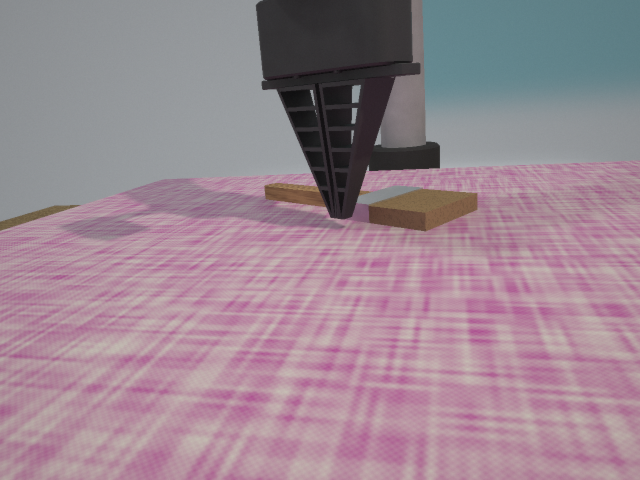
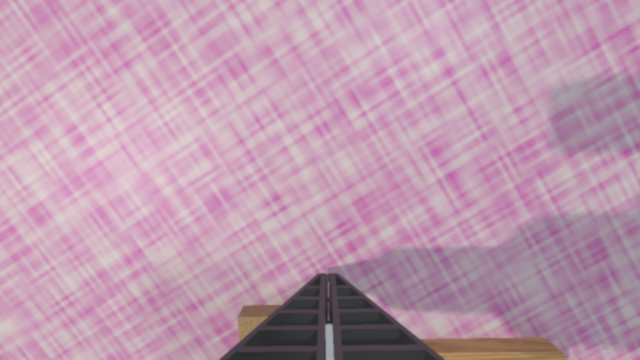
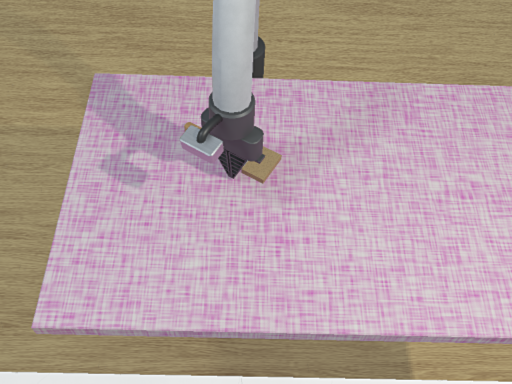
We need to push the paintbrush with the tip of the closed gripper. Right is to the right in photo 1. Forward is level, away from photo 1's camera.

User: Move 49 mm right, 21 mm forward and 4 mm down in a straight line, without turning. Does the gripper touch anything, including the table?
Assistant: Yes
